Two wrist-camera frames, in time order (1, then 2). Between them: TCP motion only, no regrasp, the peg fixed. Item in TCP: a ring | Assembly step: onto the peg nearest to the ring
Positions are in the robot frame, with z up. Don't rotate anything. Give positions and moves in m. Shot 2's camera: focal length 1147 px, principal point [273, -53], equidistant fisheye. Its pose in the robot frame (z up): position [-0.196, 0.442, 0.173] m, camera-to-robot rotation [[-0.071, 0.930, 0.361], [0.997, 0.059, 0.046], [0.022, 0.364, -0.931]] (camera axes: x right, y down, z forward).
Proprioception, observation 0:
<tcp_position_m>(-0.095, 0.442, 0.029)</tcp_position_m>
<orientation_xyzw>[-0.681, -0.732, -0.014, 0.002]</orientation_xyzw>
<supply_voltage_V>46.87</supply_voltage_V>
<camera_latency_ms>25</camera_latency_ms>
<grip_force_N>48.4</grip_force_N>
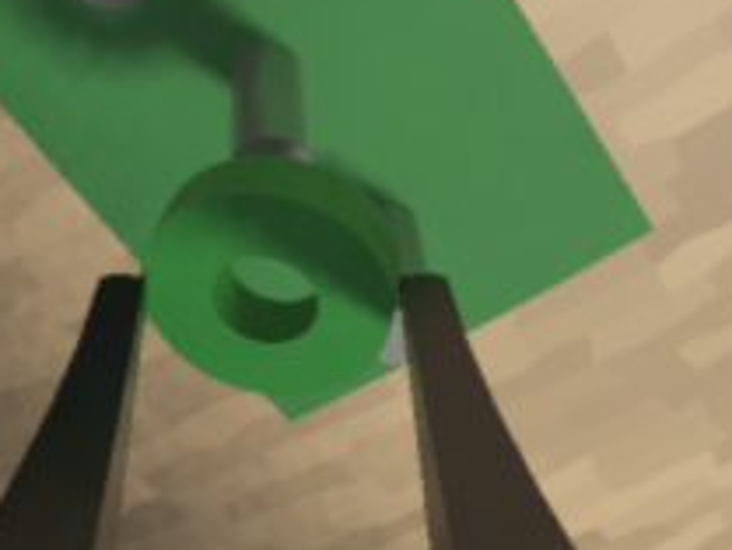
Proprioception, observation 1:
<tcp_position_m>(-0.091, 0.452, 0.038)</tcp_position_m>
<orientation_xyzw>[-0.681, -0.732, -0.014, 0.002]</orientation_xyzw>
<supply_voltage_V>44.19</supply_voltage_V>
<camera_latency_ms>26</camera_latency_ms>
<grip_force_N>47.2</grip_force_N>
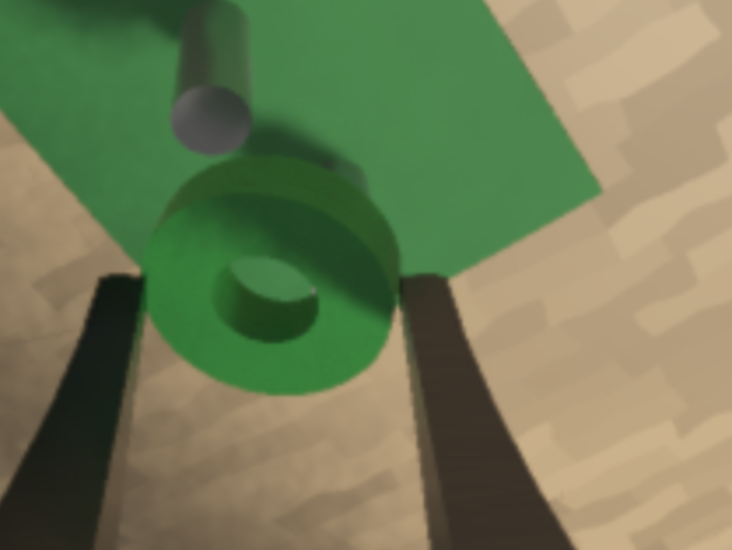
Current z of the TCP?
0.038
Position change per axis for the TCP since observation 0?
(0.004, 0.010, 0.009)
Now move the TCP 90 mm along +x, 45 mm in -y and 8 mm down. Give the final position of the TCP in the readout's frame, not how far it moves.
(-0.001, 0.407, 0.030)
